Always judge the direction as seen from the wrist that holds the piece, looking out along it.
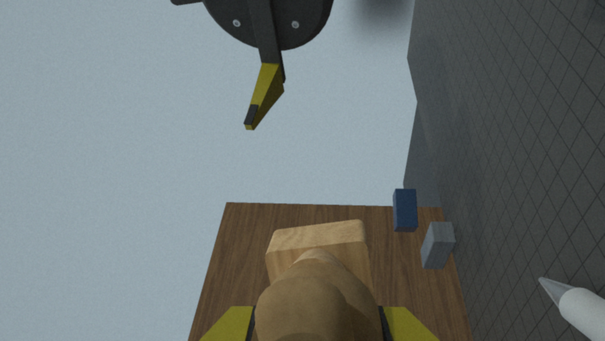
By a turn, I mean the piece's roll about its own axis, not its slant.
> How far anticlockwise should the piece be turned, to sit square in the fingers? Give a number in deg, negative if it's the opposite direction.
-9.9
